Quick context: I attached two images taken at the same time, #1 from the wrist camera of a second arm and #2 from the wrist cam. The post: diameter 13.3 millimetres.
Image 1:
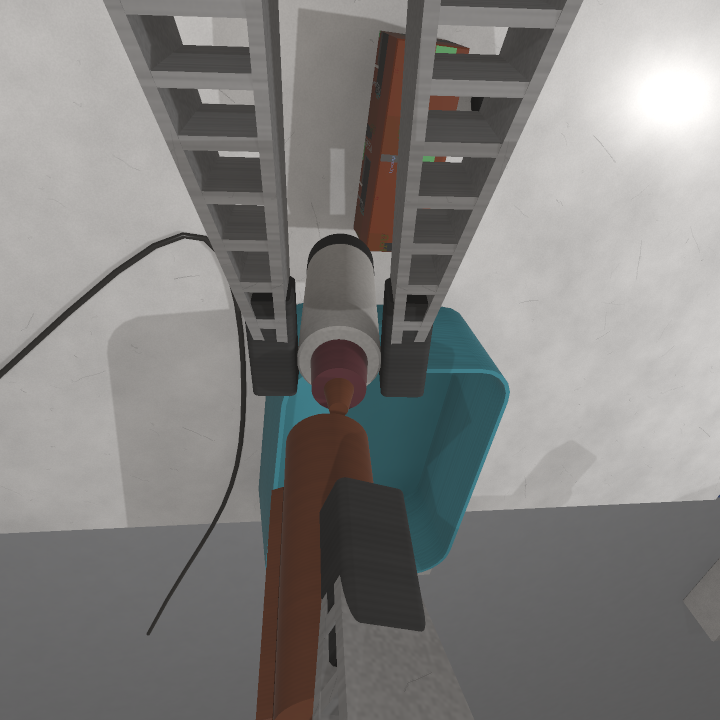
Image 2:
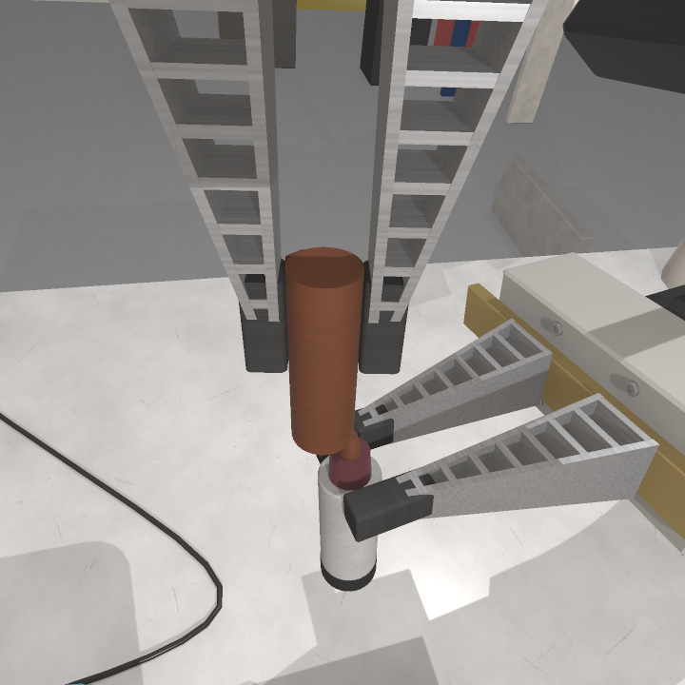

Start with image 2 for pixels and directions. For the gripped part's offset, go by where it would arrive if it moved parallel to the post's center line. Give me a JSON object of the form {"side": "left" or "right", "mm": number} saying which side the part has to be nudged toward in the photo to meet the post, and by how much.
{"side": "right", "mm": 7.9}

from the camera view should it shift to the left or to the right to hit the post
to the right

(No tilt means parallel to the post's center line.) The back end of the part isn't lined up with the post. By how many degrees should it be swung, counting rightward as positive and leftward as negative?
-2°

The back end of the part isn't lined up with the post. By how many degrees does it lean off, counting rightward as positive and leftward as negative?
+2°

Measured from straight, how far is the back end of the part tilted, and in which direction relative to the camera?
3°, toward the camera

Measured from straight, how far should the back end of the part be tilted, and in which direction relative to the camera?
3°, away from the camera

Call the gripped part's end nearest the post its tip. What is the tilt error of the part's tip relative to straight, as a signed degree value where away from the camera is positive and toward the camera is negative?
+3°
